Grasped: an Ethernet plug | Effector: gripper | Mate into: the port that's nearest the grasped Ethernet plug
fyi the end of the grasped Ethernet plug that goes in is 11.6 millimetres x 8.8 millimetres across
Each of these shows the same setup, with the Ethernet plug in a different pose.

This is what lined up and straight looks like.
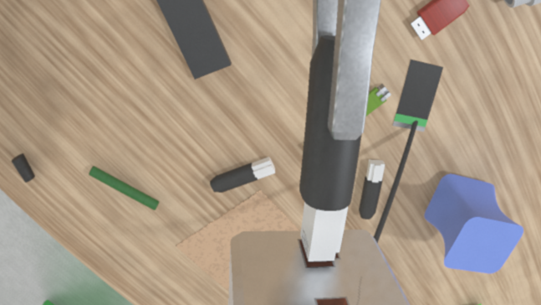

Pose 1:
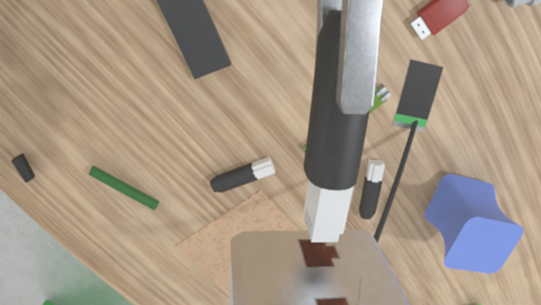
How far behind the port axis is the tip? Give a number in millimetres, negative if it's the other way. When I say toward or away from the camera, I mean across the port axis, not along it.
0
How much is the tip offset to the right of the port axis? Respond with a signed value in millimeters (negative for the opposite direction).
0
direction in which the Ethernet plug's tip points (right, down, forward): [-0.02, 0.89, 0.45]
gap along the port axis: 7 mm

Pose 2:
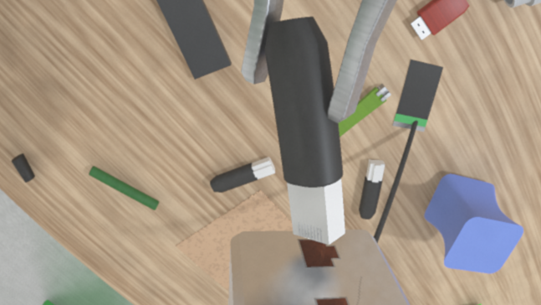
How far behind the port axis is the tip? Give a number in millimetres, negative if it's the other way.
0
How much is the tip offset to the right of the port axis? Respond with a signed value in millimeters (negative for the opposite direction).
0
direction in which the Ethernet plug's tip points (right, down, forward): [0.18, 0.95, 0.26]
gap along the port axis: 6 mm

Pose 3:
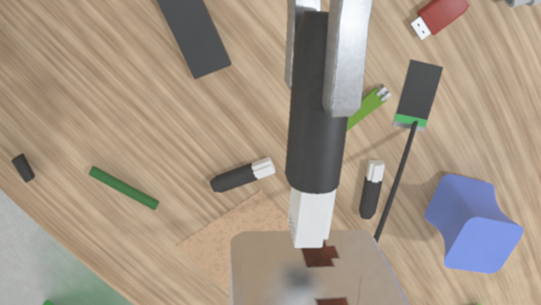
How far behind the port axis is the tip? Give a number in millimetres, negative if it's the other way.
-3
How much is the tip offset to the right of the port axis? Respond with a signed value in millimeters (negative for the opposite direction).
-4
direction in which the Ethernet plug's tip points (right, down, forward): [-0.01, 0.91, 0.42]
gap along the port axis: 7 mm

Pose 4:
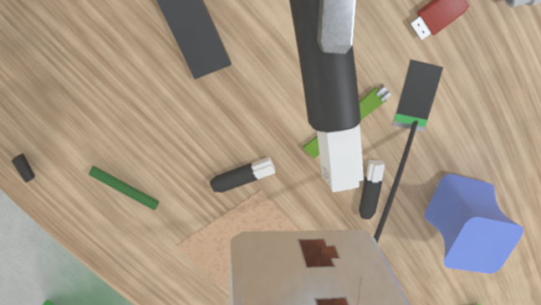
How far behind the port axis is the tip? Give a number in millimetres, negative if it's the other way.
6
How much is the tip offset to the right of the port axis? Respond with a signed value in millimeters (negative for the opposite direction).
3
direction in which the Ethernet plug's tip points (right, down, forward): [0.19, 0.92, 0.34]
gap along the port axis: 18 mm

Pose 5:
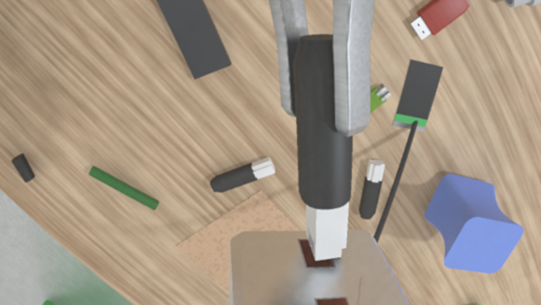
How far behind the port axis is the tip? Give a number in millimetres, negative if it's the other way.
1
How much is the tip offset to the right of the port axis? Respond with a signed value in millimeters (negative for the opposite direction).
2
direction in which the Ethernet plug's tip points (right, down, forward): [0.11, 0.91, 0.41]
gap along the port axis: 2 mm
